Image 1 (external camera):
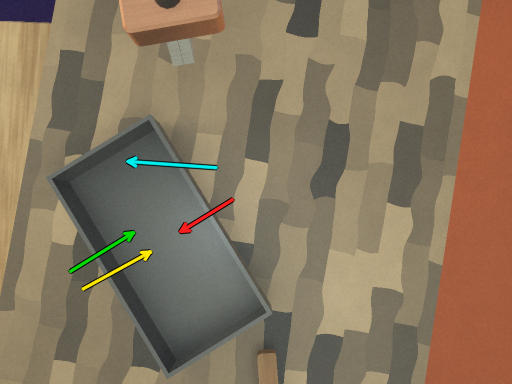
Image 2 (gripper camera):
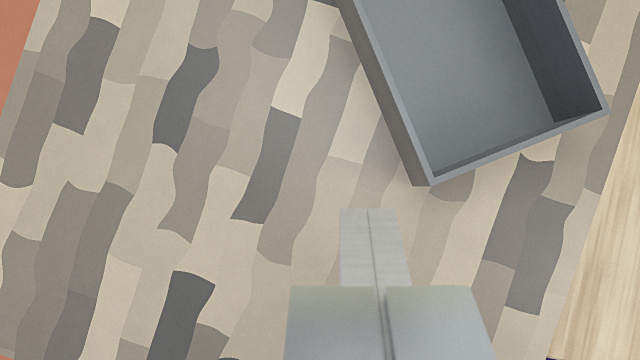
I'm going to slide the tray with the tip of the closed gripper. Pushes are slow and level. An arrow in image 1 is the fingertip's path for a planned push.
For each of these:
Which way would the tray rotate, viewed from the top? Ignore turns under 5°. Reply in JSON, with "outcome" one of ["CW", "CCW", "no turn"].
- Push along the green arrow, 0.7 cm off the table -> {"outcome": "CW"}
